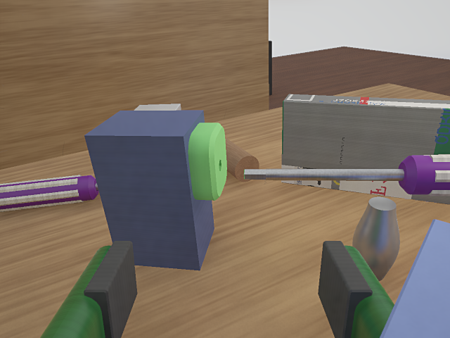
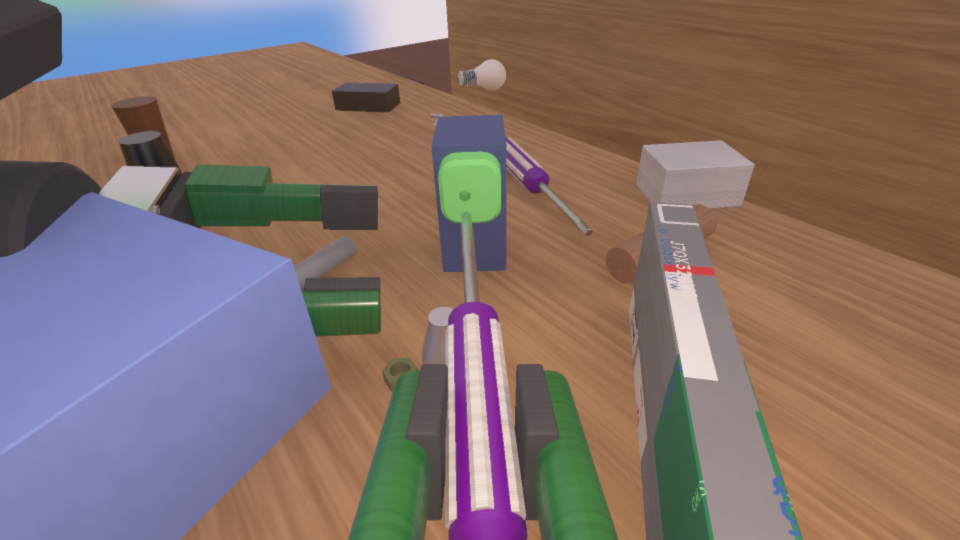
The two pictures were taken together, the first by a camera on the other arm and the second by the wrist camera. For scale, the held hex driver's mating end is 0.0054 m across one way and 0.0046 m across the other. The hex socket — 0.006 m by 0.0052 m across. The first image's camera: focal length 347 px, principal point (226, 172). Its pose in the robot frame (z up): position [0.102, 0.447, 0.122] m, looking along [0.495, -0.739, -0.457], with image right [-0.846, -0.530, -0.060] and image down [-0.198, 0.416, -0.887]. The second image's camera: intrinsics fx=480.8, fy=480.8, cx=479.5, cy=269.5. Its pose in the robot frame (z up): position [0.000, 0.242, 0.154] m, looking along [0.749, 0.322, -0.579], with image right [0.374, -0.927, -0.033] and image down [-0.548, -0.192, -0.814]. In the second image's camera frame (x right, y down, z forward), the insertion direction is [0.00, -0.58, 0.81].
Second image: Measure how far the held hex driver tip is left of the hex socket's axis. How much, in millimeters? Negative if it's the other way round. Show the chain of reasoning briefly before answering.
Tip at (466, 216), hex socket at (464, 195)
Gap along the axis ≈ 10.9 mm
Pushed straight in, it lands at (466, 205)
Its miss has a component of 2.4 px right
Scale that way ≈ 2.12 px/mm
Offset = 2.4 / 2.12 = 1.1 mm
Answer: -1.1
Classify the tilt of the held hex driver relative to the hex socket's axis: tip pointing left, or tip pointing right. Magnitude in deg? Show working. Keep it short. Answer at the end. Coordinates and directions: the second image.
Tip at (466, 216)
50 mm back along its center line: (470, 281)
If it were straight, that would be at (463, 281)
The difference has a component of 7.6 px right
At about 2.69 px/mm, that's 7.6 / 2.69 = 2.8 mm
Its tail end leans asin(2.8 / 50) = 3° that way, so its tip points left
Answer: Left, 3 degrees
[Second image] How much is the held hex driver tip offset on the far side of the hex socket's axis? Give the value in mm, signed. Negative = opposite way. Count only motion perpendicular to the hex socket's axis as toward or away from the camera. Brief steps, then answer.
The second image: tip at (466, 216), hex socket at (464, 195)
The first image: tip at (244, 174), hex socket at (220, 165)
Let g be the gap along the axis, d the offset away from the second image's camera, and s the offset to the right in the second image
s ≈ 1.1 mm
In the second image it looks 9.1 mm out along the axis: 0.45 g + 0.89 d = 9.1
In the first image it looks 11.2 mm out along the axis: 0.98 g + 0.07 d + 0.19 s = 11.2
Solving: g = 10.9 mm, d = 4.7 mm
Answer: 4.7
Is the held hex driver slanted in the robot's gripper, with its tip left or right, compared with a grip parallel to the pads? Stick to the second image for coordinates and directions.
Left
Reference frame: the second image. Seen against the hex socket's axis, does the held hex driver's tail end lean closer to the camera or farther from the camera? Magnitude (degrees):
0 degrees
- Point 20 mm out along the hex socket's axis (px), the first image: (263, 166)
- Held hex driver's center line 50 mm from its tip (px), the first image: (356, 174)
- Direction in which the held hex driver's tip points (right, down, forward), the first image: [-0.99, 0.00, 0.13]
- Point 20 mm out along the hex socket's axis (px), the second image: (463, 216)
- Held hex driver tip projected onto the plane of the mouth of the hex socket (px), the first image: (221, 173)
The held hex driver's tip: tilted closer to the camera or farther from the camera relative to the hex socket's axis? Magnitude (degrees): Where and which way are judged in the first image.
Closer, 3 degrees
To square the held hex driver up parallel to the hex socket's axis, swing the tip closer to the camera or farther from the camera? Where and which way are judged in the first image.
Farther
